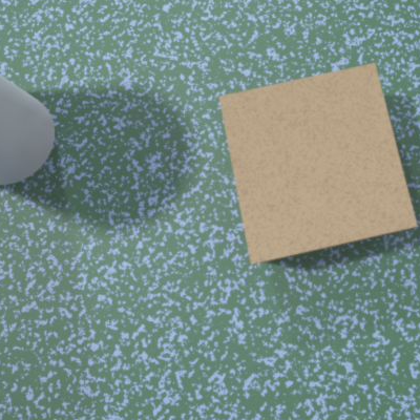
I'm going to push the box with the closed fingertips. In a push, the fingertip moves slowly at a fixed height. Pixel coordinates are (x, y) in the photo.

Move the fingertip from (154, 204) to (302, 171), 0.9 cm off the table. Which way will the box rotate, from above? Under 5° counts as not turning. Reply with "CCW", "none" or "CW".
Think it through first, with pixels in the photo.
In the photo, it goes mostly right.
The center of mass is at (317, 167).
The push's line passes through the center of mass.
Pushing right, through the center of mass, slides it with almost no turn.
Answer: none
